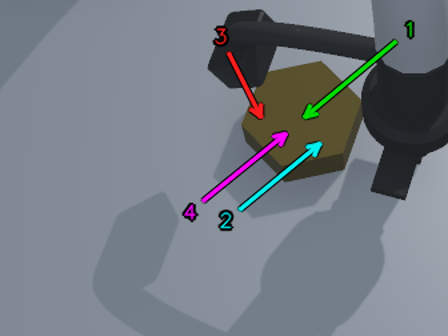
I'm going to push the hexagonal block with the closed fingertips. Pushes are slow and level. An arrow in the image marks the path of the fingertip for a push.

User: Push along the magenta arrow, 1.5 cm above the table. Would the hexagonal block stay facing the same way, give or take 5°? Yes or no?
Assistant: Yes
